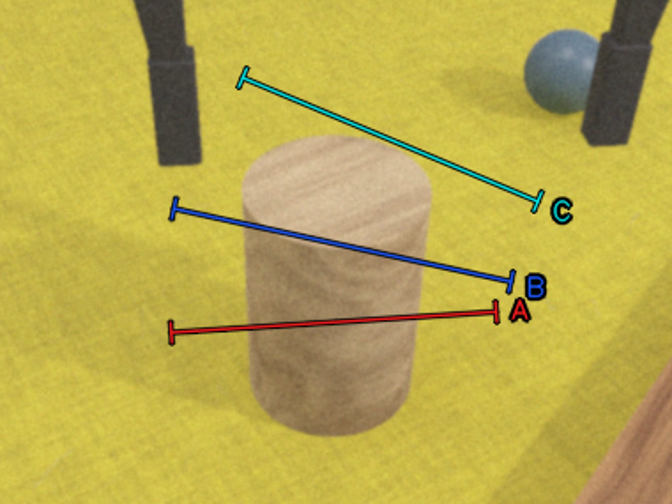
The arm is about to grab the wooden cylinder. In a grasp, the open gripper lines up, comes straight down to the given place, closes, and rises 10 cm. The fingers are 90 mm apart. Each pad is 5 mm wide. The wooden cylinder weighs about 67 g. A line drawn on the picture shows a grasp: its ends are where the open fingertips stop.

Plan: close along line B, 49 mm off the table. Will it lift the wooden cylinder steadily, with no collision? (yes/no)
yes
